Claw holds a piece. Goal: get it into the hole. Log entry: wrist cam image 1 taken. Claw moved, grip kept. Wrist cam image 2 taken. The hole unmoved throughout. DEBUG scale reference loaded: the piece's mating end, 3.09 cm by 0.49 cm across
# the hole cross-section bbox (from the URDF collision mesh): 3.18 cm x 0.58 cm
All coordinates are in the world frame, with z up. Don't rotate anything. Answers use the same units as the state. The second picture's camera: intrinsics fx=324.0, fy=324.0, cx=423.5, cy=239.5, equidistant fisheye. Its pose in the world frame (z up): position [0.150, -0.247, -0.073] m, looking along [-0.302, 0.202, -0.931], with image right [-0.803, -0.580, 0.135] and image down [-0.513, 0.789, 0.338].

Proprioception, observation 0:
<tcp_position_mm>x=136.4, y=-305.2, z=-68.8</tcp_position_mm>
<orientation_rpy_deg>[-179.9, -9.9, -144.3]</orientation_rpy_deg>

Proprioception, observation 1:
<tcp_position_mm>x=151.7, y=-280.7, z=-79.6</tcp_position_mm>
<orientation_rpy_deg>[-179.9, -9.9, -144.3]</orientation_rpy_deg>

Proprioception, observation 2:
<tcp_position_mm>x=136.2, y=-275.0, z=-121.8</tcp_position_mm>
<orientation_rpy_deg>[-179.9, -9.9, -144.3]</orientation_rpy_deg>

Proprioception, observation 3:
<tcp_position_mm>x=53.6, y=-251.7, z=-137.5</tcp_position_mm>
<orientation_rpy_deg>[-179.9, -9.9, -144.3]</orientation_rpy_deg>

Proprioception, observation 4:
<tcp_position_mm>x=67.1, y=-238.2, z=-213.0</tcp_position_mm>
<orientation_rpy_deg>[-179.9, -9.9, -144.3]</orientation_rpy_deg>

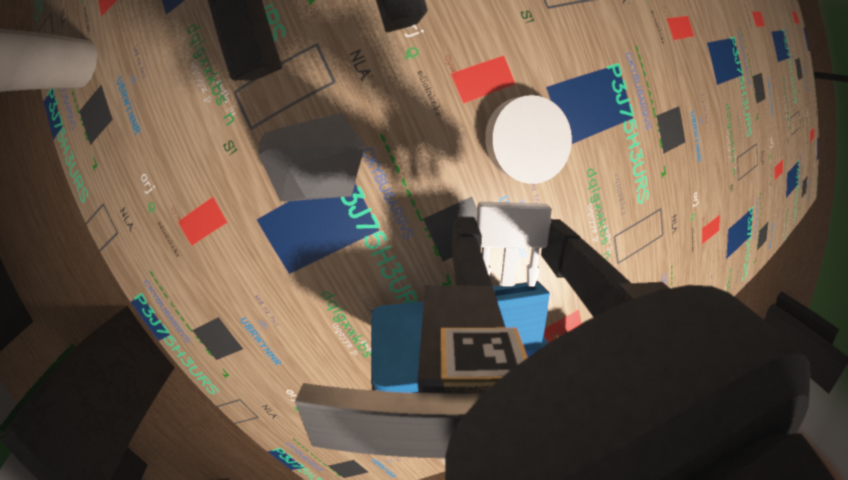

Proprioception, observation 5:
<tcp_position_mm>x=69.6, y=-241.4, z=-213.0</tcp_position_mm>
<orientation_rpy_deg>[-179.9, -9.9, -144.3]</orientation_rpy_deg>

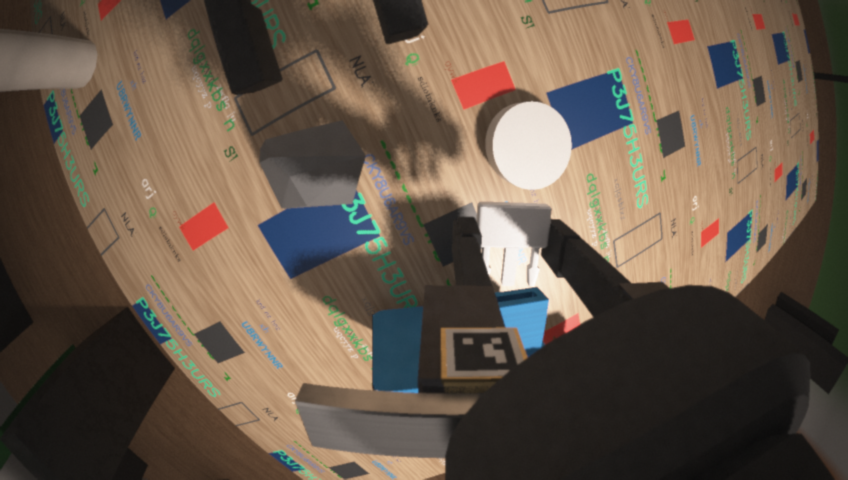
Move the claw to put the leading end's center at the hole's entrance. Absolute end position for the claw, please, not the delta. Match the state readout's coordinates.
x=59.9, y=-235.0, z=-217.2
